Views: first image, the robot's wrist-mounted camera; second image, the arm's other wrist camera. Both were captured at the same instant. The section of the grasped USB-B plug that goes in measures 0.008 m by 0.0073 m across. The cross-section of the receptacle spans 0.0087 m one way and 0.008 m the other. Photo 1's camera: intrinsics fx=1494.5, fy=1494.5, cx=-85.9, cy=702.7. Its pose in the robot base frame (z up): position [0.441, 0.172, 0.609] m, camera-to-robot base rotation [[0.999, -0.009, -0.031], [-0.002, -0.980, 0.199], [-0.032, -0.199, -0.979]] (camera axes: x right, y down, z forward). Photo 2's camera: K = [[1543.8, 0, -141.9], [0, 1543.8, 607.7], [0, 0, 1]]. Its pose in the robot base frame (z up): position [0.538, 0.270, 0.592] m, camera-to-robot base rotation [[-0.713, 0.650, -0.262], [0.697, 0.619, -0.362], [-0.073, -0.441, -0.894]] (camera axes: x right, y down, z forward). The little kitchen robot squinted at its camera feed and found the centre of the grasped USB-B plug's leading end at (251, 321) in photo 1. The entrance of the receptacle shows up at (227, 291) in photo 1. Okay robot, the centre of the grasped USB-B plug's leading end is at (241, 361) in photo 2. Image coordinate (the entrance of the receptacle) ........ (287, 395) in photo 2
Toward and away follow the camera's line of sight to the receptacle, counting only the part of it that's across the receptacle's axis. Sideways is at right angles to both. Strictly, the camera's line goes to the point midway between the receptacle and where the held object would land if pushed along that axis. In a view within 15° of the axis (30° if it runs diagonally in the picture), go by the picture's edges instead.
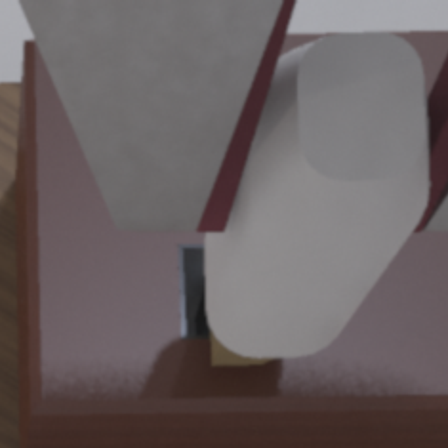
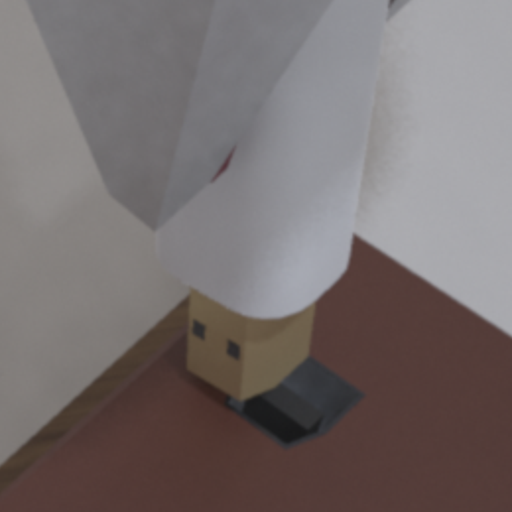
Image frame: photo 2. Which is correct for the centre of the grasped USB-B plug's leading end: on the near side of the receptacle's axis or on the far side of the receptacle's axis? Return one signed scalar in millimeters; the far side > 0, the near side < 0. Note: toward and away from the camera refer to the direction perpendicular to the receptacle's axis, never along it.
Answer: 0.5

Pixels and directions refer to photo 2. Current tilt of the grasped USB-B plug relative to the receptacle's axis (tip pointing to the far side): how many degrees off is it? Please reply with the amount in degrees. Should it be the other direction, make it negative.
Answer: -5

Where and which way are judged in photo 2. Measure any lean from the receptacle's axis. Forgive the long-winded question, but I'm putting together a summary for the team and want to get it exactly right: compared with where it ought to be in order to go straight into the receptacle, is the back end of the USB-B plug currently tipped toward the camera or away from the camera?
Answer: Away

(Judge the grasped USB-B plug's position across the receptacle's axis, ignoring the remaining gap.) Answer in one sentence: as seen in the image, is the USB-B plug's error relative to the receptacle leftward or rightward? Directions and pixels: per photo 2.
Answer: Its error is leftward.

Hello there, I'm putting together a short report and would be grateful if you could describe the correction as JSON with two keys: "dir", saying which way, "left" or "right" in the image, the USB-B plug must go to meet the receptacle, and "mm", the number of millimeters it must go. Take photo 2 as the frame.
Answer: {"dir": "right", "mm": 4.5}

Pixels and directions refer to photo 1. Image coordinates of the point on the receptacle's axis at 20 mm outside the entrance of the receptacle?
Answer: (271, 172)

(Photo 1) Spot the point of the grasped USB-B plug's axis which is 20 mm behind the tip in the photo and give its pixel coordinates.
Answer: (292, 240)

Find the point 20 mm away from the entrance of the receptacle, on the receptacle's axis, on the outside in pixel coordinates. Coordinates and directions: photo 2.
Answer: (335, 240)

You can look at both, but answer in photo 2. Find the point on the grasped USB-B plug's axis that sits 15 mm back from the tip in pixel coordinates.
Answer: (252, 227)

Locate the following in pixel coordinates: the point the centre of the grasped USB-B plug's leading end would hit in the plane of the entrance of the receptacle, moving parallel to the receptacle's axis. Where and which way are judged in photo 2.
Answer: (237, 377)

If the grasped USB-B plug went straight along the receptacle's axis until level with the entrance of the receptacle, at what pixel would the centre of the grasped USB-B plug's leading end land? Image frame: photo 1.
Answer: (246, 333)

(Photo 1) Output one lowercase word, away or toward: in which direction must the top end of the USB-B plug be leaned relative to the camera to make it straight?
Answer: away

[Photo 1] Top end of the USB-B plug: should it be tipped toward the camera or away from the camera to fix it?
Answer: away
